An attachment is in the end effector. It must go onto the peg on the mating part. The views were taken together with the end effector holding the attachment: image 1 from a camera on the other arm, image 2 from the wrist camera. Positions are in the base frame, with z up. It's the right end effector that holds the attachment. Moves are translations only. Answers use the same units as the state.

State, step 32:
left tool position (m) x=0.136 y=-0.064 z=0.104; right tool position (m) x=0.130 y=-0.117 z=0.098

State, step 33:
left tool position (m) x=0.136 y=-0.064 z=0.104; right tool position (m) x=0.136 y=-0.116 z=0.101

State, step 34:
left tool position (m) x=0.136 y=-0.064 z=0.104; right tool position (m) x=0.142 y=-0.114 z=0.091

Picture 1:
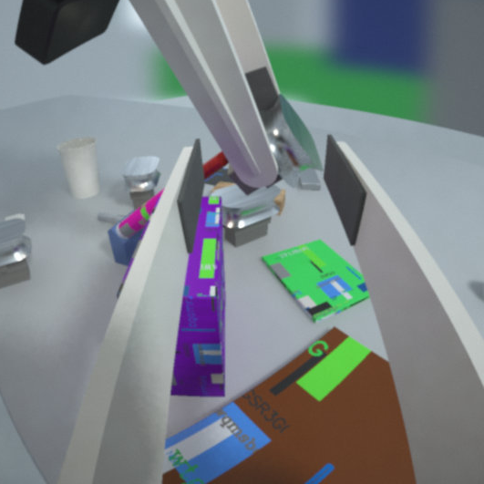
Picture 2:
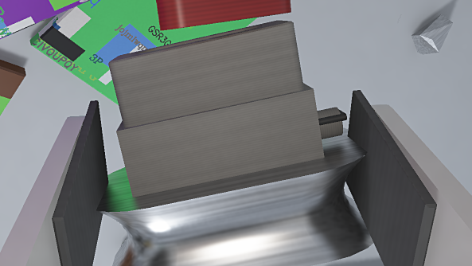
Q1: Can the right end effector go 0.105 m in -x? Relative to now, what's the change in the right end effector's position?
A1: x=-0.105 y=0.000 z=0.000
